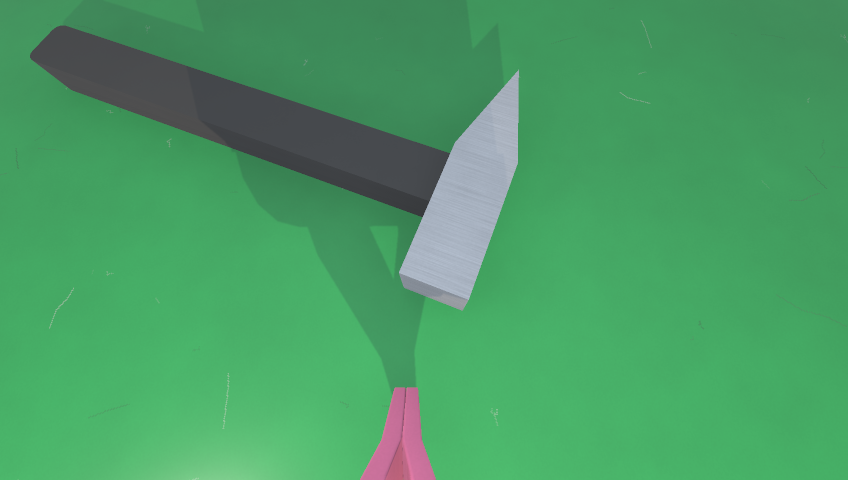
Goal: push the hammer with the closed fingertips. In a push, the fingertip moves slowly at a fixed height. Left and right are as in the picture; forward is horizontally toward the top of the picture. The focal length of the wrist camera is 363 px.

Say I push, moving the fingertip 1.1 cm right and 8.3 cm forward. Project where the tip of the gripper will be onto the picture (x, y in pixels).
(432, 220)

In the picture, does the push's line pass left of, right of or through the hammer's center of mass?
Through it

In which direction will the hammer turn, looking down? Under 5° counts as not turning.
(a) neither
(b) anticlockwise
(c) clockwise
a
